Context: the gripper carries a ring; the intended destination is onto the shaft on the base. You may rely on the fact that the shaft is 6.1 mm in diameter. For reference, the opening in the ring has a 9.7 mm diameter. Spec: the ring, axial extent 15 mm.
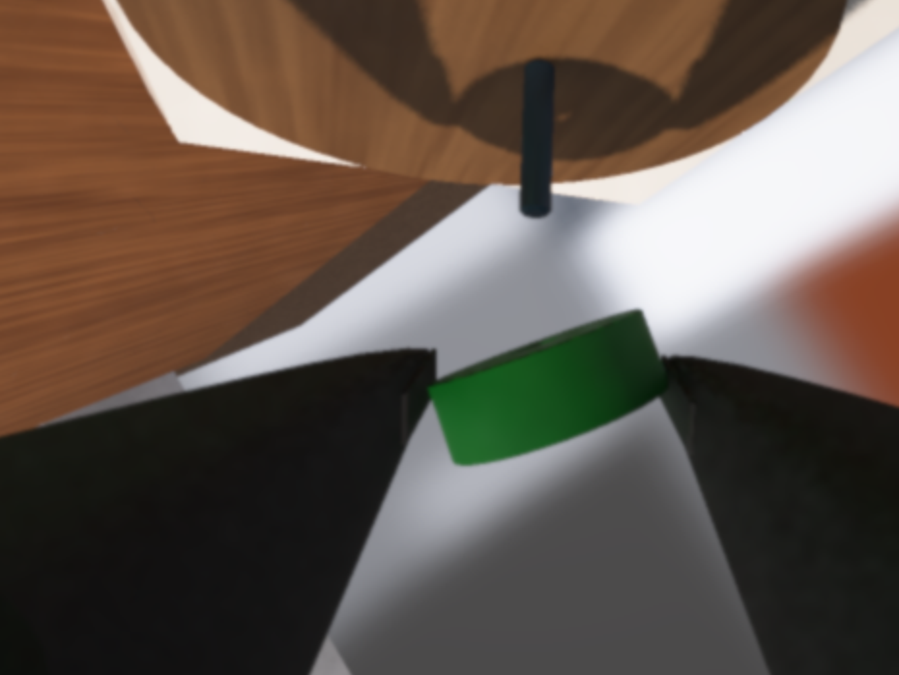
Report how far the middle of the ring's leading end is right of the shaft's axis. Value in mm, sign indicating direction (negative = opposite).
1
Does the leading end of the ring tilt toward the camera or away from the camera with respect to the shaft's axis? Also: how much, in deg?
toward, 9.8°
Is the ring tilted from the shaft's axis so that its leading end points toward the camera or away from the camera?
toward
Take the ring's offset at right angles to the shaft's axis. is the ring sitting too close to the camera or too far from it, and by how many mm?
too far from the camera, 12 mm
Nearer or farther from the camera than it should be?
farther
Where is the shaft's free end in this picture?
[535, 214]
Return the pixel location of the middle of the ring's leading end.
[534, 345]
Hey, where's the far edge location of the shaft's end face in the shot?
[535, 218]
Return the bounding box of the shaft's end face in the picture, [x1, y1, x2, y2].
[522, 210, 547, 218]
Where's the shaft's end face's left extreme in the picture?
[522, 214]
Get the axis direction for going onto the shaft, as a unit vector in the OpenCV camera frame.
[0.03, -0.97, 0.26]
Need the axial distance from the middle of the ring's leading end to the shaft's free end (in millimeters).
23 mm
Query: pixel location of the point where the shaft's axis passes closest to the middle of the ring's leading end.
[531, 337]
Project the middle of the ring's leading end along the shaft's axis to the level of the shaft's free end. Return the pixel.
[537, 232]
